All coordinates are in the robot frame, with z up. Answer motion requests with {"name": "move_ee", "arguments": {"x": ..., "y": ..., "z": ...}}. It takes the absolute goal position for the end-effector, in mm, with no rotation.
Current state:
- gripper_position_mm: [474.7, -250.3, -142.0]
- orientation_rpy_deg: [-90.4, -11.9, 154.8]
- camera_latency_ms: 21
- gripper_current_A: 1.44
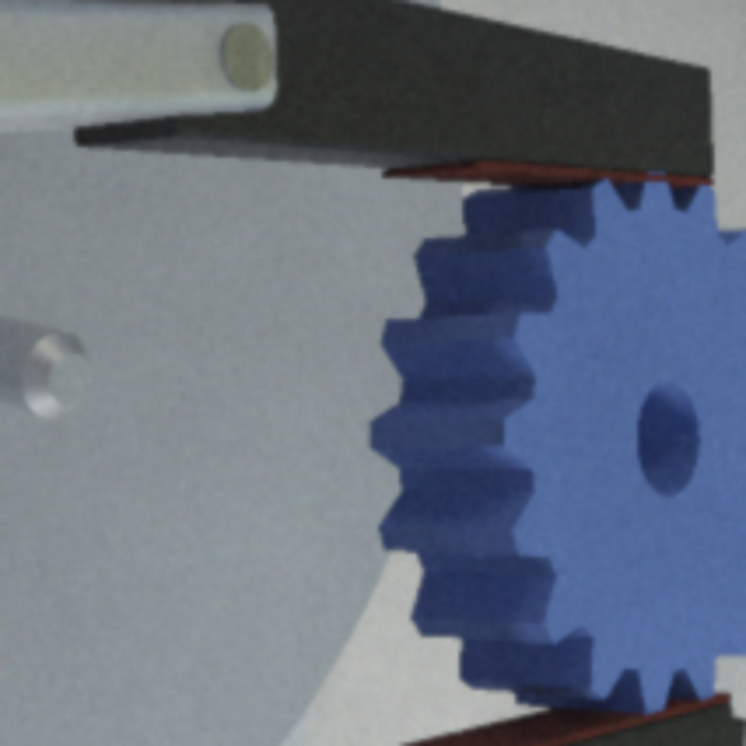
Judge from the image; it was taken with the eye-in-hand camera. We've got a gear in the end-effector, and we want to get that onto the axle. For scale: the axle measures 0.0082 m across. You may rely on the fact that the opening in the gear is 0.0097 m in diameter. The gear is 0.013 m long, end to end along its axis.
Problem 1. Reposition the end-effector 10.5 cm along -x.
{"name": "move_ee", "arguments": {"x": 369.7, "y": -250.3, "z": -142.0}}
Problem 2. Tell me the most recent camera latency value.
21 ms
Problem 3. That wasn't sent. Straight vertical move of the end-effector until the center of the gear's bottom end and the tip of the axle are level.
{"name": "move_ee", "arguments": {"x": 474.7, "y": -250.3, "z": -185.7}}
